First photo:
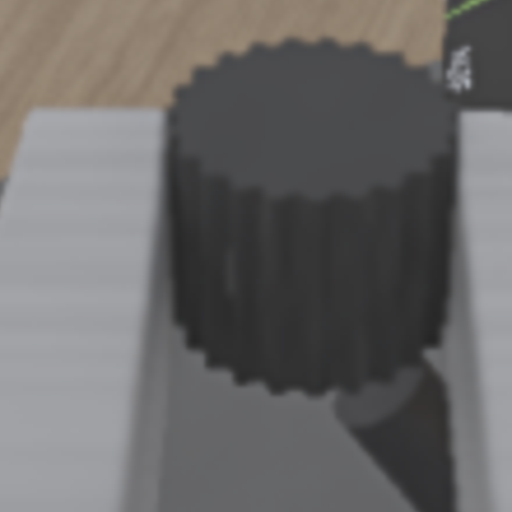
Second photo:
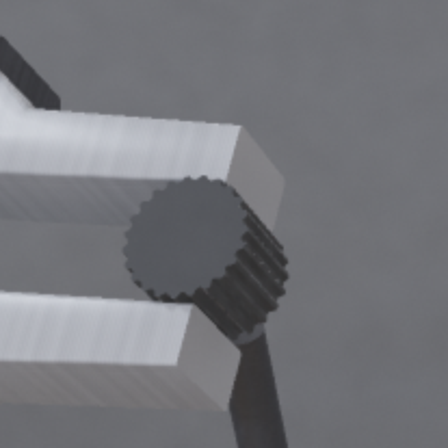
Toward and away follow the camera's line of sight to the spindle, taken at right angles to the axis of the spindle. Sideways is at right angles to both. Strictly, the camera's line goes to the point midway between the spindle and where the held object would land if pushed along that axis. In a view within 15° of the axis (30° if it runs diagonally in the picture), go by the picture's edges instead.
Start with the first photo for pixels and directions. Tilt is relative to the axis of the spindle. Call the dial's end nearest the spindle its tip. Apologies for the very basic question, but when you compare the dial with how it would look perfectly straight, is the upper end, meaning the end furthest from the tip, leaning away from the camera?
No

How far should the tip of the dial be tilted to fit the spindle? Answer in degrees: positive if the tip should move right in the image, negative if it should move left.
+30°

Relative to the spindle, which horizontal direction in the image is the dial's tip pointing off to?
Left
